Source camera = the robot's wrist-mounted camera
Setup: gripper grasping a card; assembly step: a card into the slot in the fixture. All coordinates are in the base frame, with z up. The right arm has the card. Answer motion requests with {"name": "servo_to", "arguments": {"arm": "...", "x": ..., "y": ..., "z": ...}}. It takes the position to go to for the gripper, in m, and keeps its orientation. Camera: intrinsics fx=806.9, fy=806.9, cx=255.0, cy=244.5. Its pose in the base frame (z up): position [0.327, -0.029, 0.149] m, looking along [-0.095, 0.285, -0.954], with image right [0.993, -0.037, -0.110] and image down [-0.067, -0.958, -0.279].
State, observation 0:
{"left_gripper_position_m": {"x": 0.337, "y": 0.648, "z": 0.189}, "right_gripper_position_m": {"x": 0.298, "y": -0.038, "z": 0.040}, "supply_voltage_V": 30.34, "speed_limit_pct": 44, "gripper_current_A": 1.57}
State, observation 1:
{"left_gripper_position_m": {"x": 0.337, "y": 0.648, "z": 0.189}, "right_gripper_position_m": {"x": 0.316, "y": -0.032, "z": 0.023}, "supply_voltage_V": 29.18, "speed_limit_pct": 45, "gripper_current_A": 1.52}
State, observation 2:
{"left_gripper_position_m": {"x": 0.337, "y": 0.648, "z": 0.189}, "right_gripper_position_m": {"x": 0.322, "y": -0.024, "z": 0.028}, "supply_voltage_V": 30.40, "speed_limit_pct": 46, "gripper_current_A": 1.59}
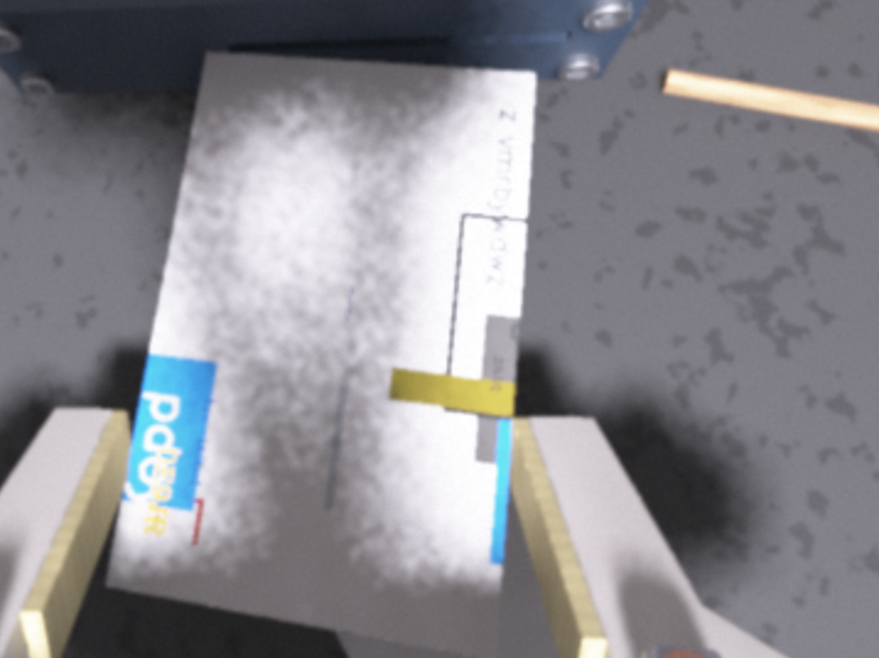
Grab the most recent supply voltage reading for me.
30.40 V
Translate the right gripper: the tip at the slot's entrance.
{"name": "servo_to", "arguments": {"arm": "right", "x": 0.327, "y": -0.021, "z": 0.028}}
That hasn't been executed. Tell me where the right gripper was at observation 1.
{"x": 0.316, "y": -0.032, "z": 0.023}
